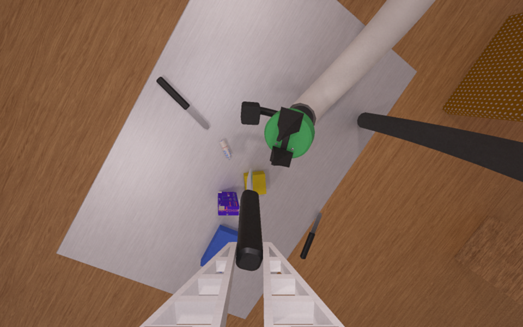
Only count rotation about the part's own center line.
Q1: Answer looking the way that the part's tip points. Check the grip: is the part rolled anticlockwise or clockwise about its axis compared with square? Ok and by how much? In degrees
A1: Clockwise, 18 degrees
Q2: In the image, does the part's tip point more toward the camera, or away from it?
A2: Away
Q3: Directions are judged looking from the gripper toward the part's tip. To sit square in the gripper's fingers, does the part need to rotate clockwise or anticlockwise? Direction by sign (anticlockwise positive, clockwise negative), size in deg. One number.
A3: 18
